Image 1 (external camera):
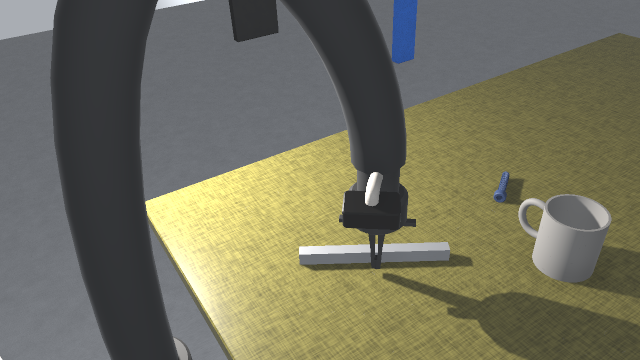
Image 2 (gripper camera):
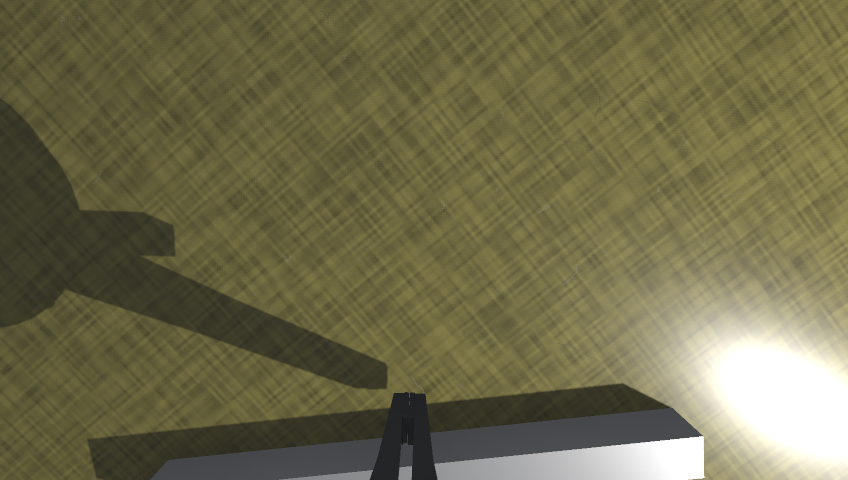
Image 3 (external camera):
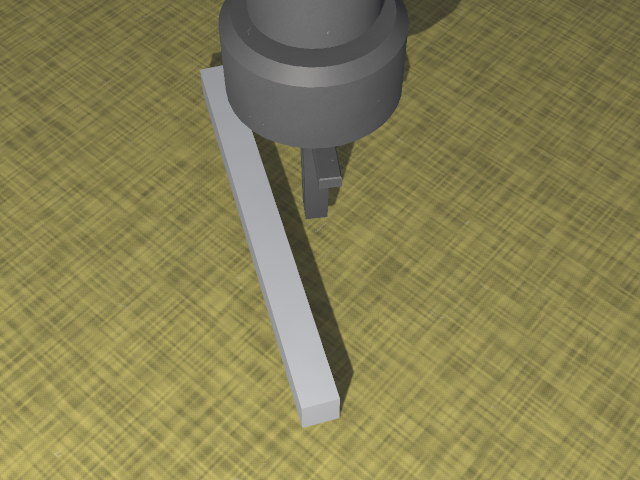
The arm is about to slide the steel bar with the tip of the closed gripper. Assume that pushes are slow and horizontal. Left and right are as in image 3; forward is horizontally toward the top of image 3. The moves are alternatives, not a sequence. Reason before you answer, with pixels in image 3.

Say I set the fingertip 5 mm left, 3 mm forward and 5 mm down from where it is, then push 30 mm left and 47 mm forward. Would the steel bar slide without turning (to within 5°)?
Center of mass: [261, 224]
Path: [305, 210] to [248, 139]
Looking along the push, its line passes 24 mm right of the center of mass.
The fingertip meets that side 73° from head-on, so it slides along it, and the force ends up near the center of mass.
Answer: Yes.

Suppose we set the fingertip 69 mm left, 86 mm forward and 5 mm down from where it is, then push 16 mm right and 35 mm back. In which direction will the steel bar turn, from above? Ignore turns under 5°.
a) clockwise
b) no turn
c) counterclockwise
Center of mass: [261, 224]
Path: [188, 90] to [213, 137]
The line of the push goes through the center of mass.
That leaves almost no lever to turn it.
Answer: b

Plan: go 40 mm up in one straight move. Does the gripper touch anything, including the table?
Path of the gripper's tip: [315, 209] to [314, 155]
Height above the table: 10 mm to 50 mm
Nothing is in the way.
Answer: No
